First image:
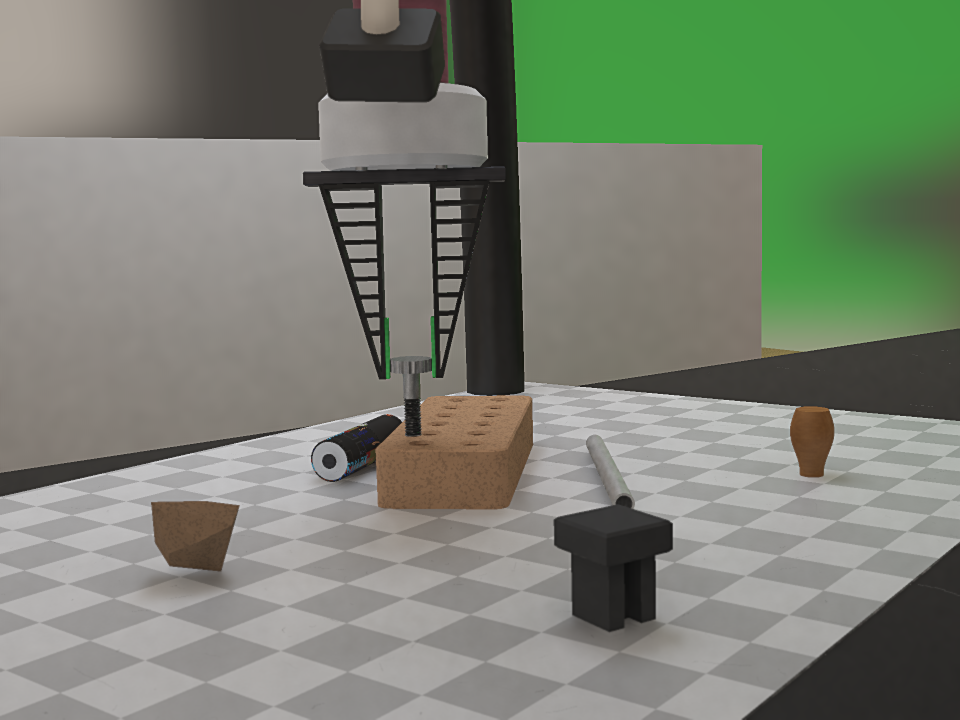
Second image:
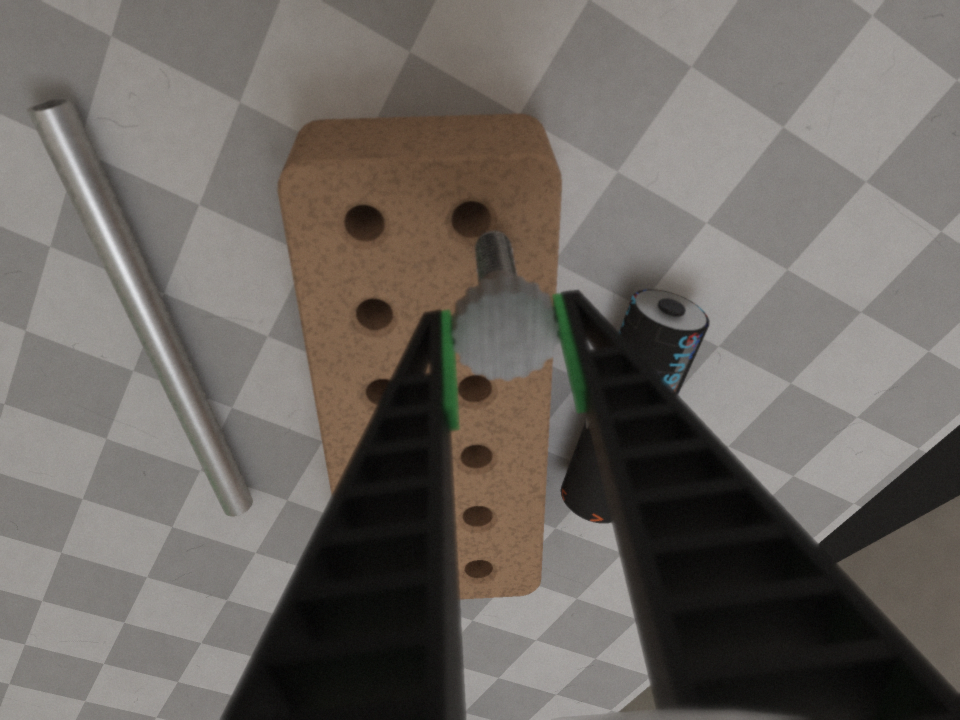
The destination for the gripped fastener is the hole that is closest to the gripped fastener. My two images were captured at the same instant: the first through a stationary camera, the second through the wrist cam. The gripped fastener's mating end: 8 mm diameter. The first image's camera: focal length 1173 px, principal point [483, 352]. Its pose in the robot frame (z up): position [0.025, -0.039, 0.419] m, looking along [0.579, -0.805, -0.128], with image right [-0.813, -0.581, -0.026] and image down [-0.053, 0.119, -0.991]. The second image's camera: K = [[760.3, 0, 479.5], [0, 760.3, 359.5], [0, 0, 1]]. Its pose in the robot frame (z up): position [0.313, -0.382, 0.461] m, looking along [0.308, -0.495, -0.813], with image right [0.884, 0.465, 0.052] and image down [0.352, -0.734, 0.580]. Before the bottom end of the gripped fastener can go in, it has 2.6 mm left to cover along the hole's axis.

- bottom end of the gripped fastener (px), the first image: [413, 435]
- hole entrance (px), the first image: [421, 443]
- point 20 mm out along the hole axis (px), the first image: [419, 399]
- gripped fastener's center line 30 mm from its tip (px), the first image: [411, 369]
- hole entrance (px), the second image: [471, 222]
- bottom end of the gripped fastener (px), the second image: [493, 246]
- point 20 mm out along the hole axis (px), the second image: [476, 267]
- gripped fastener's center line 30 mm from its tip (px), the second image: [503, 322]
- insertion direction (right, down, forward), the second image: [-0.05, -0.58, 0.81]
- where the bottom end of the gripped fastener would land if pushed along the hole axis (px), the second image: [492, 241]
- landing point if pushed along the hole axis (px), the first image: [413, 440]
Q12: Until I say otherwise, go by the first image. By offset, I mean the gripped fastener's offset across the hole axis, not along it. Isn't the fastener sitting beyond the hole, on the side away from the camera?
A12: Yes
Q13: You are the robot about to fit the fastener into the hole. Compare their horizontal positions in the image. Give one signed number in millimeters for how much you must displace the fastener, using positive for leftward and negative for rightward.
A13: -3 mm
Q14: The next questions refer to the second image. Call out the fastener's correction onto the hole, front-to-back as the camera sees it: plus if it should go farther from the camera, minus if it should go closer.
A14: -5 mm
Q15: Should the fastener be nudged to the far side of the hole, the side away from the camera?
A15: No
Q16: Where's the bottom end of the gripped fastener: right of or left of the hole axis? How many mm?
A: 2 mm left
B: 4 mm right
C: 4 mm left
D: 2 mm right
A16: B
